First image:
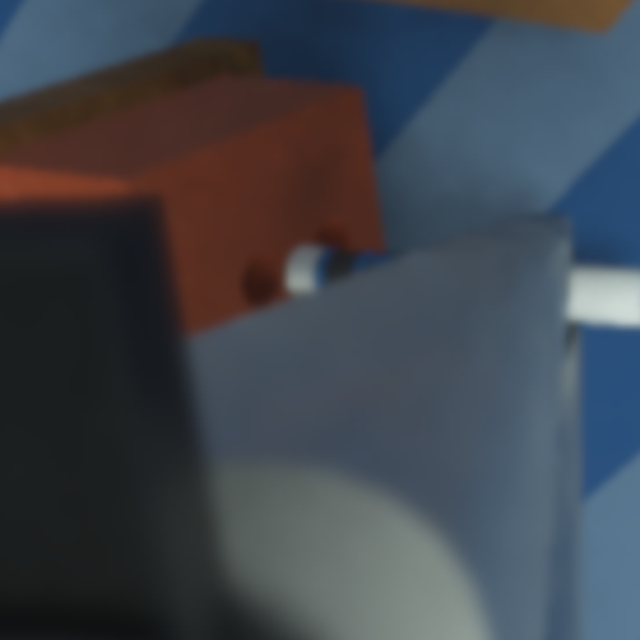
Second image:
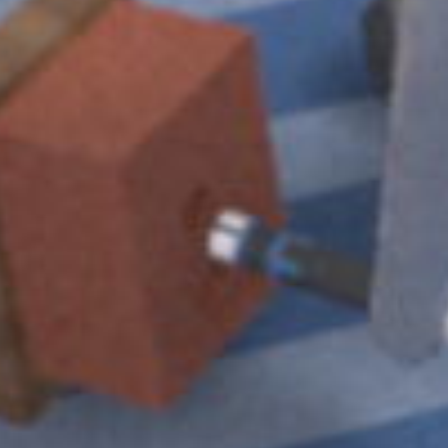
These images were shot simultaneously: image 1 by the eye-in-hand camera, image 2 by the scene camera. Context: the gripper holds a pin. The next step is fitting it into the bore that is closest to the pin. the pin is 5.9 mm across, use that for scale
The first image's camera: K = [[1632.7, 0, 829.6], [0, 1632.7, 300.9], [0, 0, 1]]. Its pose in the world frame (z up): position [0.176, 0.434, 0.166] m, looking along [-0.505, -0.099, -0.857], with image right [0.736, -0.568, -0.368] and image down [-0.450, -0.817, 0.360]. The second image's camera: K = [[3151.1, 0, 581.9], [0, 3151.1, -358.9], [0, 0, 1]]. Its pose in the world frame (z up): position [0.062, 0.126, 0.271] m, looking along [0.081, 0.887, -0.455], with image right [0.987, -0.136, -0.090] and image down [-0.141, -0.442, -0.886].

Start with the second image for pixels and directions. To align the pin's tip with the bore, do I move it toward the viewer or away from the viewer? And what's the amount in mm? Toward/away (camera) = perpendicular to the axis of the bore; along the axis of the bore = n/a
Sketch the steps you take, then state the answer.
The second image: leading end at [223, 234], bore at [197, 209]
The first image: leading end at [301, 272], bore at [260, 281]
Let g be the gap along the axis, d the offset away from the second image's camera, and s the offset downward in the second image
s ≈ 2.2 mm
In the second image it looks 4.0 mm out along the axis: 0.85 g + 0.52 d = 4.0
In the first image it looks -1.7 mm across the axis (down is positive): -0.95 d + 0.31 s = -1.7
Solving: g = 3.2 mm, d = 2.5 mm
=> 2.5 mm toward
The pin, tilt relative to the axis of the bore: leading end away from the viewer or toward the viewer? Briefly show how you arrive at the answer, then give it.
If it were straight, the pin would be seen about 59° from end-on
It's seen about 63° from end-on
Its back end leans 63 - 59 = 4° away from the viewer, so its leading end points toward the viewer
=> Toward
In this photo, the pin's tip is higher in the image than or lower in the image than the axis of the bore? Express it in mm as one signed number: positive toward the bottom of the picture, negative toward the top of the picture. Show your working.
Leading end at [223, 234], bore at [197, 209]
Gap along the axis ≈ 3.2 mm
Pushed straight in, it lands at [202, 228]
Its miss has a component of 17.5 px toward the bottom of the picture
Scale that way ≈ 8.06 px/mm
Offset = 17.5 / 8.06 = 2.2 mm
=> 2.2
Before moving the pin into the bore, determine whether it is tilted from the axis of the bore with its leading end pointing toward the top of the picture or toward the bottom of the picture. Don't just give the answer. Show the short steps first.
Leading end at [223, 234]
20 mm back along its center line: [358, 284]
If it were straight, that would be at [357, 271]
The difference has a component of 11.7 px toward the bottom of the picture
At about 8.25 px/mm, that's 11.7 / 8.25 = 1.4 mm
Its back end leans asin(1.4 / 20) = 4° that way, so its leading end points toward the top of the picture
=> Up
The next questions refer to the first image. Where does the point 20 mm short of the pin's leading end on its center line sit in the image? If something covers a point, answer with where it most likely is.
[459, 284]
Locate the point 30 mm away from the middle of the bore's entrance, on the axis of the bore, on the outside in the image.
[486, 311]
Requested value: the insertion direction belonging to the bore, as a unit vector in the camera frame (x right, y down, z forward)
[-0.93, -0.11, 0.35]
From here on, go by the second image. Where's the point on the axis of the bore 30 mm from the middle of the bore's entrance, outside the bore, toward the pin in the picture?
[400, 264]
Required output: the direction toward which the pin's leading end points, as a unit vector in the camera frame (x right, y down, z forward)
[-0.89, -0.23, 0.40]
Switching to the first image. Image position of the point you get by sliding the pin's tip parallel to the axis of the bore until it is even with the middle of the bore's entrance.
[279, 269]
